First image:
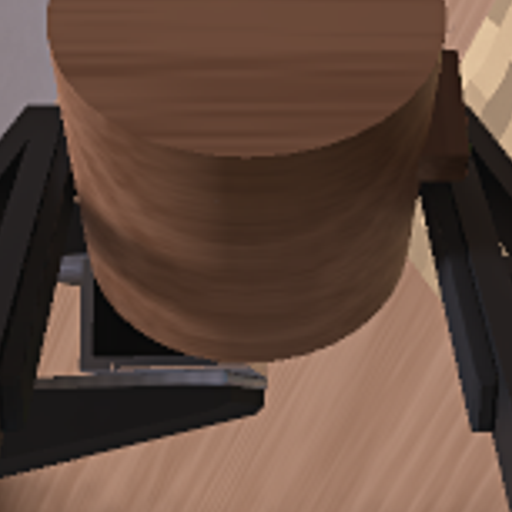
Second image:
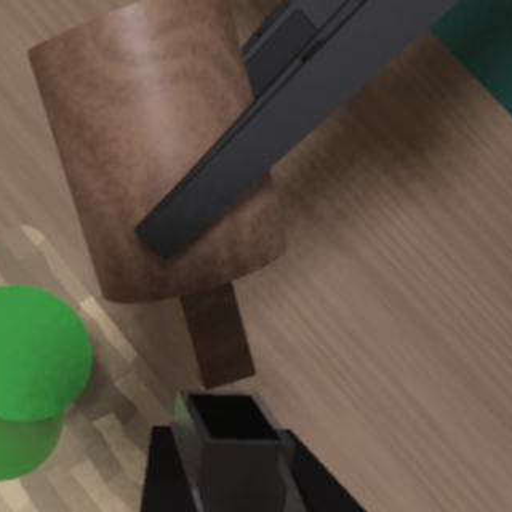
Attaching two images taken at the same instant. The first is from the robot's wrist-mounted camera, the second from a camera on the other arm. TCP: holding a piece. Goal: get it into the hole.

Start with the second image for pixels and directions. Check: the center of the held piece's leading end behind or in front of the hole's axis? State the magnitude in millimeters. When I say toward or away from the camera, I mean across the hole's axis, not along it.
Behind, 9 mm
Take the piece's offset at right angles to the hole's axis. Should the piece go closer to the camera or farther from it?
Closer
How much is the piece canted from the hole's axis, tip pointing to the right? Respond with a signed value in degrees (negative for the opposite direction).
21
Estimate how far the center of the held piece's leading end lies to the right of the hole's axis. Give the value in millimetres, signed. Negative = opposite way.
-3
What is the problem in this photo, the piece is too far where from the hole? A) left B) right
A
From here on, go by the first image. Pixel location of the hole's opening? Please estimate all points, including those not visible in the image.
(163, 311)
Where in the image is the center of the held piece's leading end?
(248, 307)
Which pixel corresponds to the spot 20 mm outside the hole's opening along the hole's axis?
(130, 289)
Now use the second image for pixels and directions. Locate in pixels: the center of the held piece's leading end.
(220, 370)
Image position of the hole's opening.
(232, 415)
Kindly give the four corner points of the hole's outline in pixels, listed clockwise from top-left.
(188, 393), (250, 394), (281, 440), (211, 439)
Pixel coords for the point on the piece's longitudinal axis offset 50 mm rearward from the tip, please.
(127, 33)
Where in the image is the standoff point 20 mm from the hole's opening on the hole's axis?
(250, 278)
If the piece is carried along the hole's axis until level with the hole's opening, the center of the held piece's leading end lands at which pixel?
(218, 389)
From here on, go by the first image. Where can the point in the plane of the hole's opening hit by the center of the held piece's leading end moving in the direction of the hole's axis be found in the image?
(251, 310)
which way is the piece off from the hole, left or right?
right
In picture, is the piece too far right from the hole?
Yes
